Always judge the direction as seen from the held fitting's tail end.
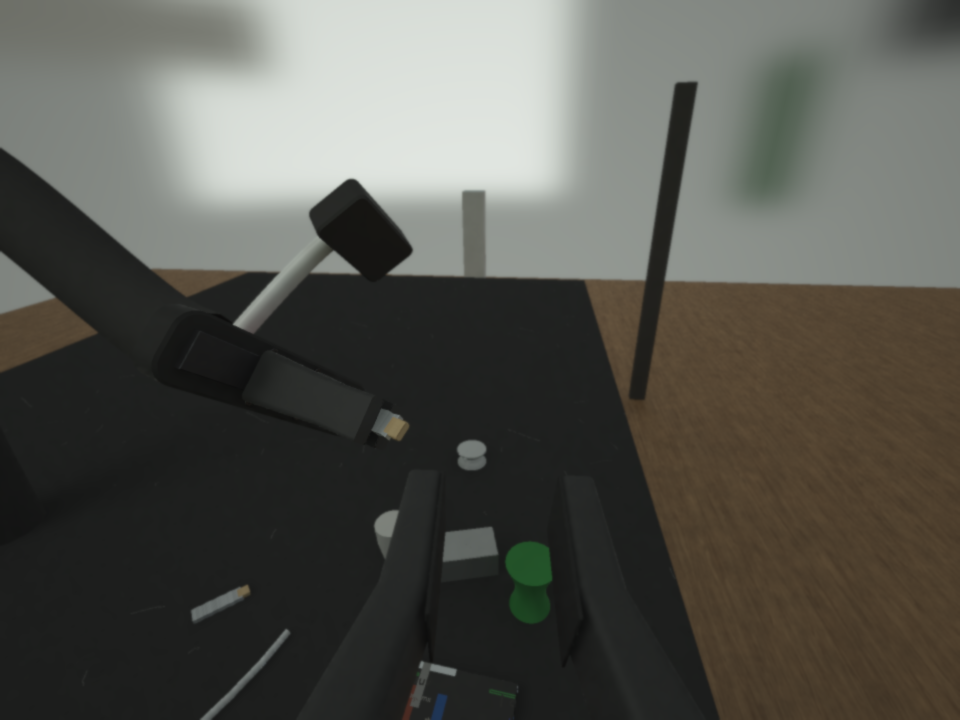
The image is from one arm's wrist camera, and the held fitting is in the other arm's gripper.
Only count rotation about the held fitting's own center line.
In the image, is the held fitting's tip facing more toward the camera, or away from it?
Toward

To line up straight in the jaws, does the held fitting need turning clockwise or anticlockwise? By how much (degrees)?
Clockwise, 14°
